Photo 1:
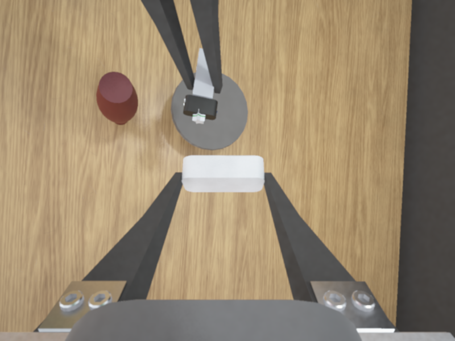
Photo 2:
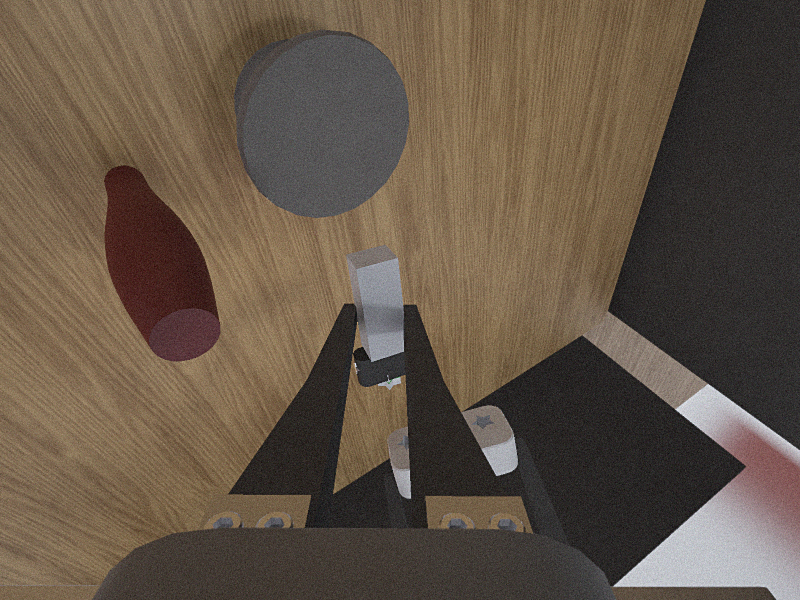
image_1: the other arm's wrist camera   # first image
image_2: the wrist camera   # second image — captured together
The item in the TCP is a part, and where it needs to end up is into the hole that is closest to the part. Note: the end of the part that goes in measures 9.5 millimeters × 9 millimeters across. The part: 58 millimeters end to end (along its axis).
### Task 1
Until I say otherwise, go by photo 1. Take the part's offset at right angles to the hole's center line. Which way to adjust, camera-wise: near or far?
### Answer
Far.

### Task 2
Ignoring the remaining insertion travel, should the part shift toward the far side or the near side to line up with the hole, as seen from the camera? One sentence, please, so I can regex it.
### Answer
It should shift toward the far side.

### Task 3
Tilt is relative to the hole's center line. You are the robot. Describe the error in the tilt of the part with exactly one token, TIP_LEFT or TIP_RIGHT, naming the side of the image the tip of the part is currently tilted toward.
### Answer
TIP_LEFT

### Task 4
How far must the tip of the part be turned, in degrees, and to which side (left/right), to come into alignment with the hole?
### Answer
5 degrees, right

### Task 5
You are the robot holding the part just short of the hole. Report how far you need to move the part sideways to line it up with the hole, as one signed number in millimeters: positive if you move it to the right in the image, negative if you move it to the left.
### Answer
+1.7 mm

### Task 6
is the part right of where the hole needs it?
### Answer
no

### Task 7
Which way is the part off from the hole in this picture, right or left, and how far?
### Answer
Left, 1.7 mm

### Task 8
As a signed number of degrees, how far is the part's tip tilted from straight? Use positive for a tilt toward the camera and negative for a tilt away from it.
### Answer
-10°

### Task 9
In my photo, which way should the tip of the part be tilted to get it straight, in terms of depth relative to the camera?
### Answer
Toward the camera

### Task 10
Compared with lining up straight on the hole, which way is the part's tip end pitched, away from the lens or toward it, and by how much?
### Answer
Away from the lens, 10°
